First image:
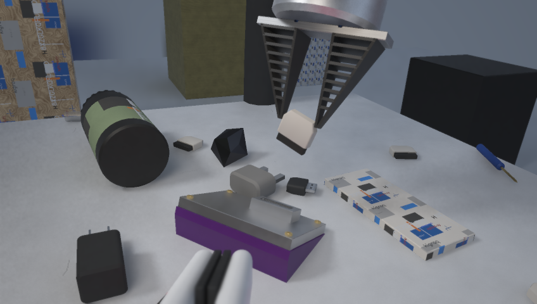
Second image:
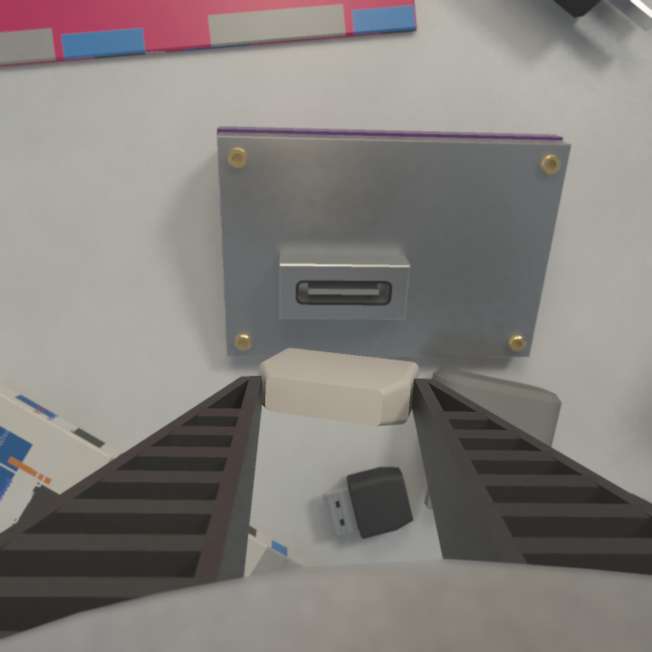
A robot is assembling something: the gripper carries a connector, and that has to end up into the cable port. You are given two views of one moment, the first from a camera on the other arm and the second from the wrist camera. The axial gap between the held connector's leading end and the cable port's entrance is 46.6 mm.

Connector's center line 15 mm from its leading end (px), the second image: [339, 384]
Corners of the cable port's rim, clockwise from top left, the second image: [298, 282], [389, 283], [388, 302], [298, 302]
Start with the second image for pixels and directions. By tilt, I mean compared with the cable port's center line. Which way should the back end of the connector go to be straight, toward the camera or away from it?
Away from the camera, by 20°.
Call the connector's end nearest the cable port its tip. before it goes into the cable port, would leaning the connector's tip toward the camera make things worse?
no
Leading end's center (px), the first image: [290, 146]
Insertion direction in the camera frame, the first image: [-0.22, 0.97, 0.10]
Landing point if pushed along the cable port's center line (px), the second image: [339, 287]
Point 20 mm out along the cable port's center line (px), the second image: [350, 322]
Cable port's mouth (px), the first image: [276, 203]
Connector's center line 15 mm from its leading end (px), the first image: [297, 129]
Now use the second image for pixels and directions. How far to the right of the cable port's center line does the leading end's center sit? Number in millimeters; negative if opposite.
-0.8
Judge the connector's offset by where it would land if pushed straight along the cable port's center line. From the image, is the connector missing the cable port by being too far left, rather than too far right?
Yes
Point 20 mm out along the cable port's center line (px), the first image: [282, 178]
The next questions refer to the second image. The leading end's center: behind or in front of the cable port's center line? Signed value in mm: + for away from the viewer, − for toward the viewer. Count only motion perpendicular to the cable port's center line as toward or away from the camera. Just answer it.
-1.9
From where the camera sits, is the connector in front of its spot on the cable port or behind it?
in front
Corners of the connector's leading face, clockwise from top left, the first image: [275, 138], [279, 136], [305, 154], [301, 155]
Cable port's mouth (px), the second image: [343, 292]
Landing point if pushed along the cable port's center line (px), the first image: [277, 203]
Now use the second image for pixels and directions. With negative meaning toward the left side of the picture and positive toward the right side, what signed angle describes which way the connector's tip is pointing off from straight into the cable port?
+14°
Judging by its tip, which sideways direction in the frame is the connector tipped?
Right
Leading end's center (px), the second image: [355, 367]
